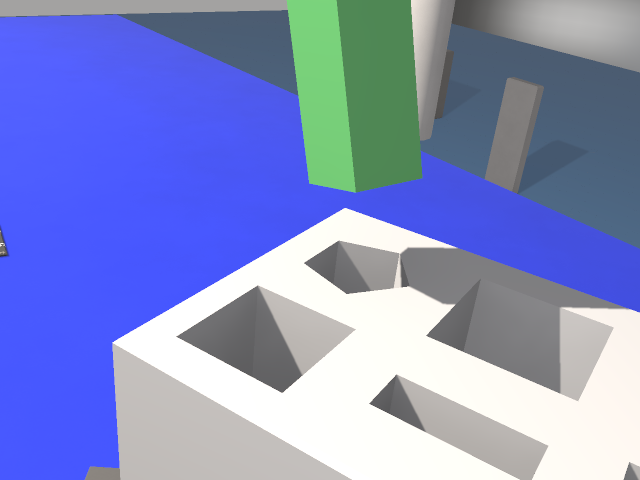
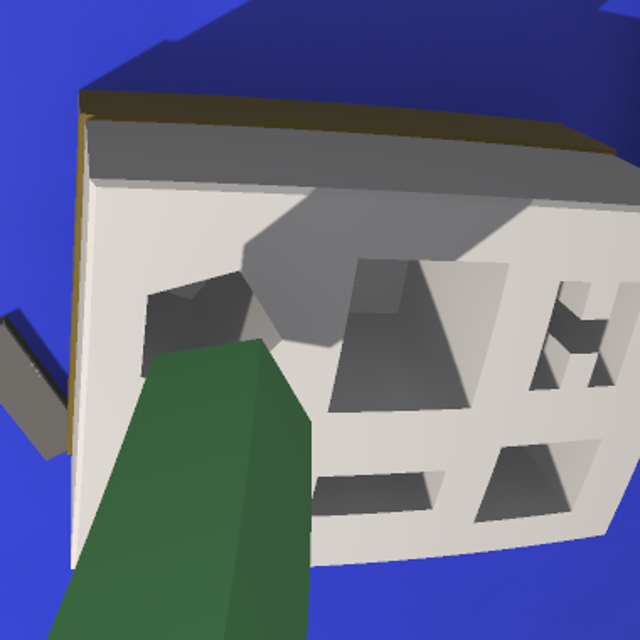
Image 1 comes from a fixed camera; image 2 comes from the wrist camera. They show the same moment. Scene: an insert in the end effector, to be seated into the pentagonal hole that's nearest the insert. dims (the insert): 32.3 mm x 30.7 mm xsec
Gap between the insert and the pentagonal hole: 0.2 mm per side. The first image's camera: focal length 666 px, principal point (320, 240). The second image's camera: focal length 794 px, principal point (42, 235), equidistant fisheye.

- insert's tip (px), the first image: (368, 176)
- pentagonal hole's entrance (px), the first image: (359, 266)
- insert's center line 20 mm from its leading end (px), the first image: (361, 105)
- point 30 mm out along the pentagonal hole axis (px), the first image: (372, 175)
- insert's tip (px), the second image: (222, 411)
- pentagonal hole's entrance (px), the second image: (207, 338)
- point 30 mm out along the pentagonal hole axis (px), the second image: (230, 414)
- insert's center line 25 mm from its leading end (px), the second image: (207, 492)
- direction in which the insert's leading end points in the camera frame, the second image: [0.29, -0.33, 0.90]
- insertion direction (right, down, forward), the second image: [0.04, -0.36, 0.93]
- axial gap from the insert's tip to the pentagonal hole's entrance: 29.2 mm
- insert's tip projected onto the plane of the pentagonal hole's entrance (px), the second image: (200, 337)
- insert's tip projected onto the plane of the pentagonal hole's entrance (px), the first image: (355, 264)
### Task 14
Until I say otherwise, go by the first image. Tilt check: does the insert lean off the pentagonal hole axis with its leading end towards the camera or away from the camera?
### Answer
towards
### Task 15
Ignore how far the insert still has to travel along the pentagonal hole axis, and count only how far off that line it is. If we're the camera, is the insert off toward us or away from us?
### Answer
away from us
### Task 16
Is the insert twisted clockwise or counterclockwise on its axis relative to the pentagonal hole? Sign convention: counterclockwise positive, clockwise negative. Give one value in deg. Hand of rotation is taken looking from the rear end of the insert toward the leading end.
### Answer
0.7
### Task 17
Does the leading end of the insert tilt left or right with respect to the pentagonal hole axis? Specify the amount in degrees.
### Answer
right, 12.8°
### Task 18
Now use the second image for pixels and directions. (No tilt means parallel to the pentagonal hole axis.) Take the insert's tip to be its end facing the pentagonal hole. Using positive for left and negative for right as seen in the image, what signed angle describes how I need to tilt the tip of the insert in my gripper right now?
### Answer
13.4°
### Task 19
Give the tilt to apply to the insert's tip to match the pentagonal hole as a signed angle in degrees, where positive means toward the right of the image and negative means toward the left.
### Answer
-13.4°
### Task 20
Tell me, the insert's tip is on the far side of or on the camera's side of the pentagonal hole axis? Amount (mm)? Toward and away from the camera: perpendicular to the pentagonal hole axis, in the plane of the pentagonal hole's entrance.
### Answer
camera's side, 0.7 mm
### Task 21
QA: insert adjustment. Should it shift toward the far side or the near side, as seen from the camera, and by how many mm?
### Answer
Far side, 0.7 mm
